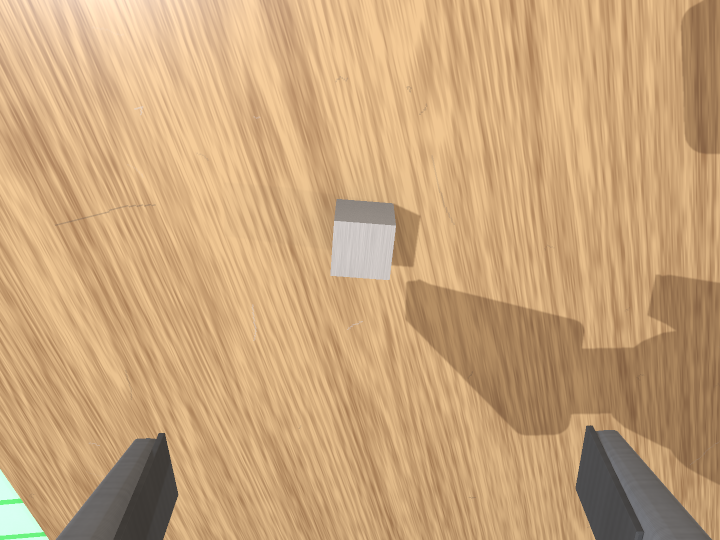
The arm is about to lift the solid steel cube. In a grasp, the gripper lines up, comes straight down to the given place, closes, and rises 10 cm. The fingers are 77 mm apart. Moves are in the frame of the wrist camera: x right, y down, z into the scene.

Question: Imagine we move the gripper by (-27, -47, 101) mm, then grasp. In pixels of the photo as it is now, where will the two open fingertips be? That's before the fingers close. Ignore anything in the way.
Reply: (180, 241) and (400, 236)

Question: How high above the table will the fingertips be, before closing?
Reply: 8 mm

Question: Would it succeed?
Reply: Yes

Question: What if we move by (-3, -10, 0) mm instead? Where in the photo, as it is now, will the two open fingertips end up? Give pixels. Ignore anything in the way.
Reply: (154, 413) and (562, 406)

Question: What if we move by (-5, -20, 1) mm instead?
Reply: (144, 357) and (549, 349)
